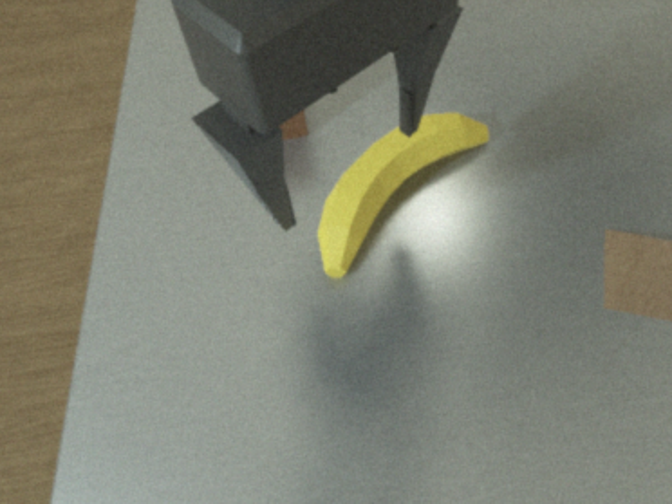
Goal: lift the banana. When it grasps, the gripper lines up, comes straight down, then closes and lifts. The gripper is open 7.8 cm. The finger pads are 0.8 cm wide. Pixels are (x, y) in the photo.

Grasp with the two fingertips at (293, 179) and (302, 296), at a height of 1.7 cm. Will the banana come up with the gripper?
No
